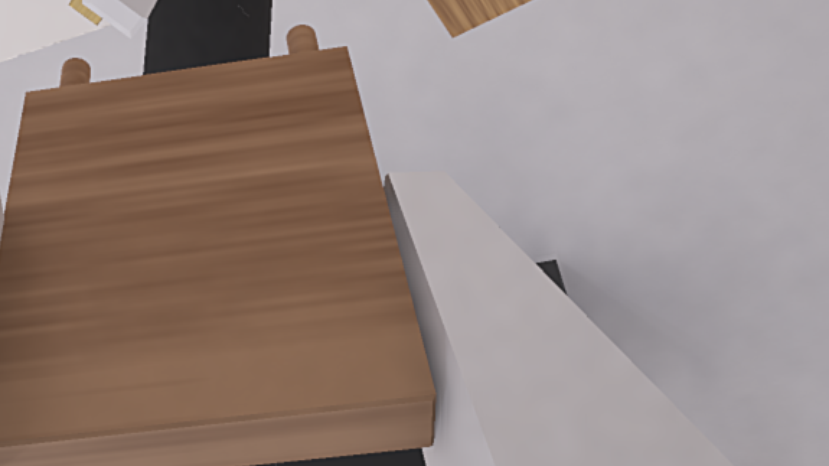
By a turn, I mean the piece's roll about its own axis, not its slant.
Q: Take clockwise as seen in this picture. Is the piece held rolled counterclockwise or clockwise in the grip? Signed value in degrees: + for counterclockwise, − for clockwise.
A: 8
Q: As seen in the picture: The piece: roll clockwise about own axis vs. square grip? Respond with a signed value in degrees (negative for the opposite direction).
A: -8
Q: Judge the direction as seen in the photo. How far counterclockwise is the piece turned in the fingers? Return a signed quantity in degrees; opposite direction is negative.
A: 8
